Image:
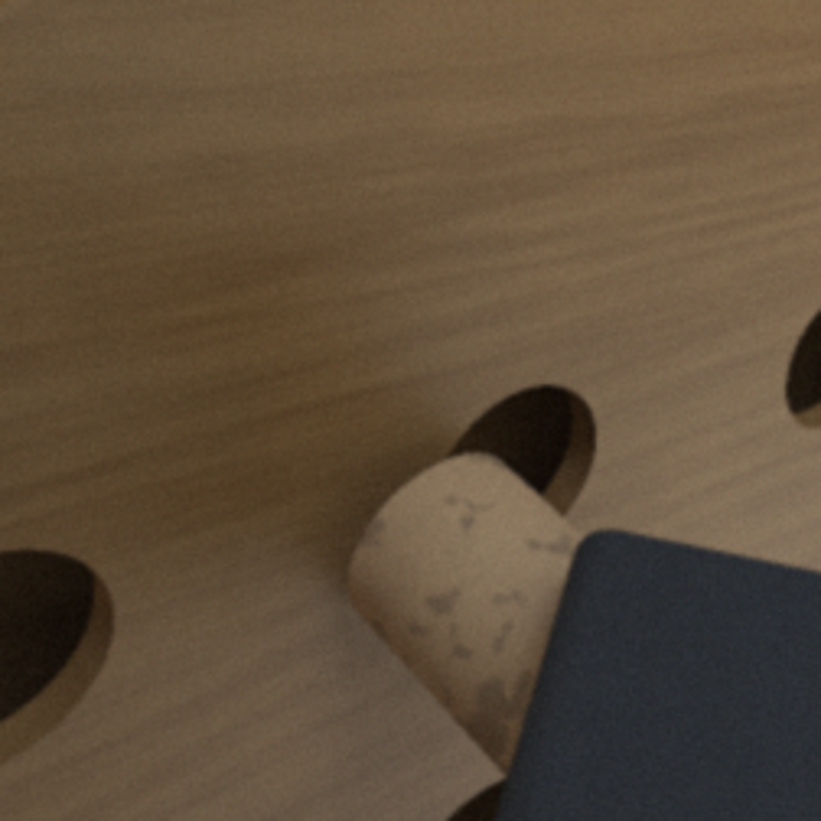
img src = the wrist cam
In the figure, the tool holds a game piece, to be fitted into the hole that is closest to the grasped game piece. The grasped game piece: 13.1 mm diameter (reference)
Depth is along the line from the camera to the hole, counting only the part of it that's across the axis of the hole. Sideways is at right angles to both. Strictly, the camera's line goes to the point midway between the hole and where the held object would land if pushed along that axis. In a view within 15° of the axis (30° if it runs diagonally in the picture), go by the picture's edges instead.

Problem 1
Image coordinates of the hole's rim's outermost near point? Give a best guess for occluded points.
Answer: (468, 427)
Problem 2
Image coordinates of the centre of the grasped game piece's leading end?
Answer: (429, 533)
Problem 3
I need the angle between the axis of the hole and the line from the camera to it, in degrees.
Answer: 47
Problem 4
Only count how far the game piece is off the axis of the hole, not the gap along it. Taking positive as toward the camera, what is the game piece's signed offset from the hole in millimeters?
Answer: +4.0 mm
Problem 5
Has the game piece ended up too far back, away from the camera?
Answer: No
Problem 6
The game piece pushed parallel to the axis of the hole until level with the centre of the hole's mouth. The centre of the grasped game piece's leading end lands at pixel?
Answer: (422, 525)
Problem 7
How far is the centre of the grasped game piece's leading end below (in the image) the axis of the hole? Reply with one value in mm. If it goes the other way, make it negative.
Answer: +6.8
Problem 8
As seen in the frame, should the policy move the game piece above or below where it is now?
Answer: Above
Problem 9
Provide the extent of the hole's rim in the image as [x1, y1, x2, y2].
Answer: [432, 385, 596, 563]
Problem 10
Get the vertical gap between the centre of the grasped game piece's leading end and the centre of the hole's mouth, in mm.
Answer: 1.0
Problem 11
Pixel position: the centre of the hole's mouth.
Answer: (518, 474)
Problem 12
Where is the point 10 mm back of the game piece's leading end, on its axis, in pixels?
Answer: (517, 620)
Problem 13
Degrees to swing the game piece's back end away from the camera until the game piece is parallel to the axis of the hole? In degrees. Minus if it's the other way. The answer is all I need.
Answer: -9
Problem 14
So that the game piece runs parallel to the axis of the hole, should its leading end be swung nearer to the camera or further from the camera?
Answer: further
